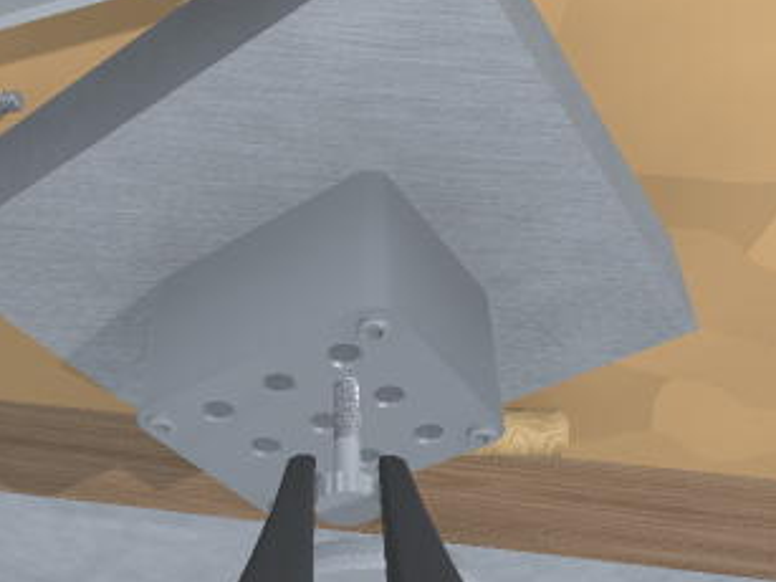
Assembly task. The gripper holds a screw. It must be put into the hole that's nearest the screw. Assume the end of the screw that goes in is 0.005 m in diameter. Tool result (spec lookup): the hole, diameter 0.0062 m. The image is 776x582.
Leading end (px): [346, 384]
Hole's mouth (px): [344, 356]
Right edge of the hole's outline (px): [359, 355]
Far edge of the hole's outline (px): [344, 365]
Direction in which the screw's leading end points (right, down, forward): [0.01, -0.79, 0.62]
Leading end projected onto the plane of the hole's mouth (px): [345, 343]
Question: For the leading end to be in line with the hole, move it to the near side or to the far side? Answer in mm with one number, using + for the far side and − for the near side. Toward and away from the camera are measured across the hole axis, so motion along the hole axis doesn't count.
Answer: 3.8
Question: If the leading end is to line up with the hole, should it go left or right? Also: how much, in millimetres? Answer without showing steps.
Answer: 0.3 mm left
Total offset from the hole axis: 3.8 mm
